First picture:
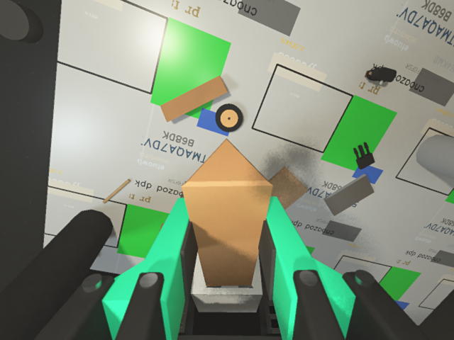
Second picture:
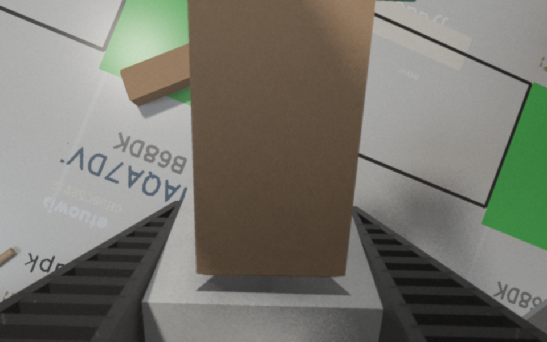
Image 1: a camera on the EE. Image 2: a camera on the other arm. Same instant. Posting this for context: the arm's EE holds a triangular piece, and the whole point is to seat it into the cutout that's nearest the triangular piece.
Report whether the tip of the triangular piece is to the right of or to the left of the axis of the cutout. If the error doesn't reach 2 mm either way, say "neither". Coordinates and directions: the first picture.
neither
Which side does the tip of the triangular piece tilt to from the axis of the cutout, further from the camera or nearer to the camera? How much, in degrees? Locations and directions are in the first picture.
0.0°
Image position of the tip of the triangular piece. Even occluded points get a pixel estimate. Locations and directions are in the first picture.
[228, 272]
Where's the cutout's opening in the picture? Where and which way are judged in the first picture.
[229, 273]
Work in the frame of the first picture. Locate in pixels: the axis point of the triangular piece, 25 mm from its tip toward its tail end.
[228, 258]
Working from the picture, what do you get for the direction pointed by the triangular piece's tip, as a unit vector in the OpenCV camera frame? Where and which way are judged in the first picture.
[0.01, 0.72, 0.70]
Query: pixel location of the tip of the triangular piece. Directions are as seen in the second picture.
[270, 256]
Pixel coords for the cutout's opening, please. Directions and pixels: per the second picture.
[273, 267]
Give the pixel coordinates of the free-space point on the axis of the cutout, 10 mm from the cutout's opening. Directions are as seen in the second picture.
[275, 229]
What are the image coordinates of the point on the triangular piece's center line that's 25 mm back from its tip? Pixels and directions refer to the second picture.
[274, 153]
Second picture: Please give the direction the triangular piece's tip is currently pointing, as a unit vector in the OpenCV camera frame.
[-0.04, 0.92, 0.38]
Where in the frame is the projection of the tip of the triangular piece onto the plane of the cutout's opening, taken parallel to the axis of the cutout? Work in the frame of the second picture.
[269, 268]
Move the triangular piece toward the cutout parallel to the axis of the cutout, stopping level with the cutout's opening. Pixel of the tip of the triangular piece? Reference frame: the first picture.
[228, 274]
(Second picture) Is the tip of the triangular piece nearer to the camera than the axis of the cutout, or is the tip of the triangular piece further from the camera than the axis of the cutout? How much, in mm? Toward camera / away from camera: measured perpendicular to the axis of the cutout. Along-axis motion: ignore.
0.6 mm nearer
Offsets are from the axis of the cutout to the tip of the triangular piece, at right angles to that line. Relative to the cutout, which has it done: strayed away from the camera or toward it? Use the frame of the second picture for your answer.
toward
